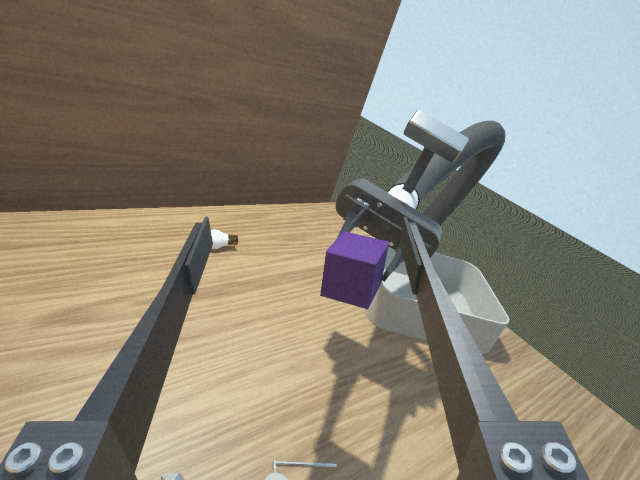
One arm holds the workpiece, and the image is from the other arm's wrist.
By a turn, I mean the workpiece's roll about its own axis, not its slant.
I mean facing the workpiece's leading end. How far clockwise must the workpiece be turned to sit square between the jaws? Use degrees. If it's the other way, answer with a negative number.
20
